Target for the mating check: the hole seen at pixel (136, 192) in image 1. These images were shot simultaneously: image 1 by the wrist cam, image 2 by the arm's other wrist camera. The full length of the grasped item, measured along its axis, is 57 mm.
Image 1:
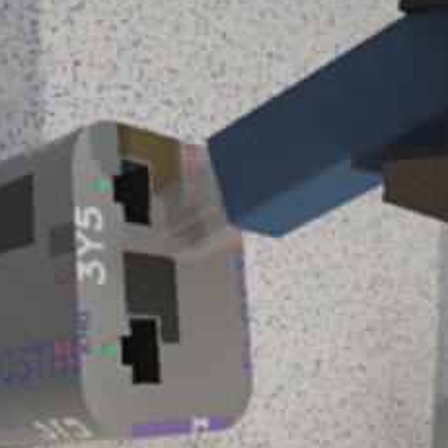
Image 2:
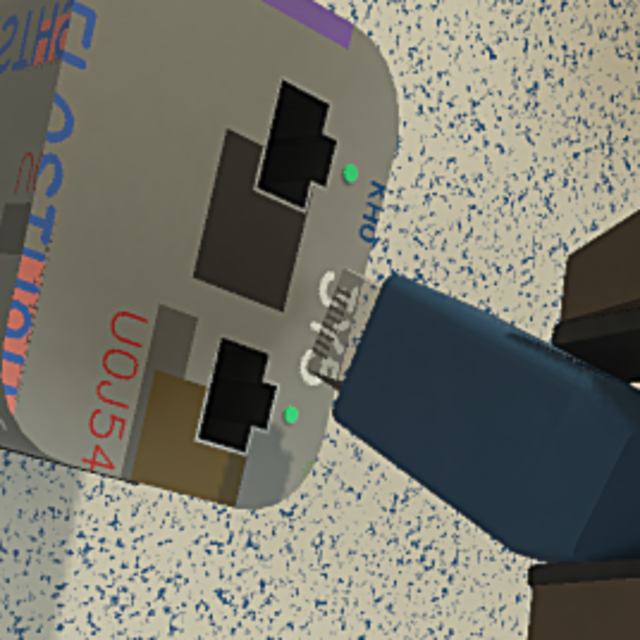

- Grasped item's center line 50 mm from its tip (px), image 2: (596, 480)
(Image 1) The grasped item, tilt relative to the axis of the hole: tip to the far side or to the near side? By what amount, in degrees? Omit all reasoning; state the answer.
Near side, 11°
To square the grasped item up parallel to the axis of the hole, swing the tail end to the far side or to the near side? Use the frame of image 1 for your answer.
Near side
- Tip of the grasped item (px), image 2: (346, 327)
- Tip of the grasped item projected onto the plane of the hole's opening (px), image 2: (283, 322)
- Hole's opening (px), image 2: (233, 396)
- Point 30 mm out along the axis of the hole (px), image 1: (262, 151)
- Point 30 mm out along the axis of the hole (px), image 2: (388, 419)
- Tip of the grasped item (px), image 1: (172, 229)
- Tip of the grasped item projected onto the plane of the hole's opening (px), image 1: (120, 243)
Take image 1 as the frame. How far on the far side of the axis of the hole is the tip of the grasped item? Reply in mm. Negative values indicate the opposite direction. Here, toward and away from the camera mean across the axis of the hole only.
-8
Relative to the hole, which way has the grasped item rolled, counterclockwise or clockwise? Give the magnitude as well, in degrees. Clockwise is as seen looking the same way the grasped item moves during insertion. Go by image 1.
0°
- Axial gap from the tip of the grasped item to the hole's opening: 13 mm
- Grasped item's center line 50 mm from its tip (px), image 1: (434, 80)
